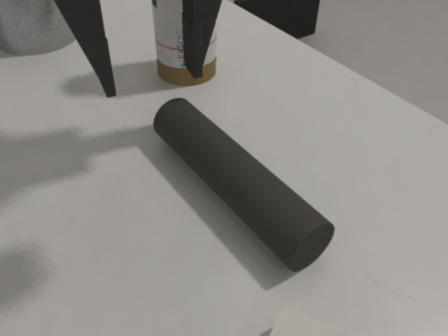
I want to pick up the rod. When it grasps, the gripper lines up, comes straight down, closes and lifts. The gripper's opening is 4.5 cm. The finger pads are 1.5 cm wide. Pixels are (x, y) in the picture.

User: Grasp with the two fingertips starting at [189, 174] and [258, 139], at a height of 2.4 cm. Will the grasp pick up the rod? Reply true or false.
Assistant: false
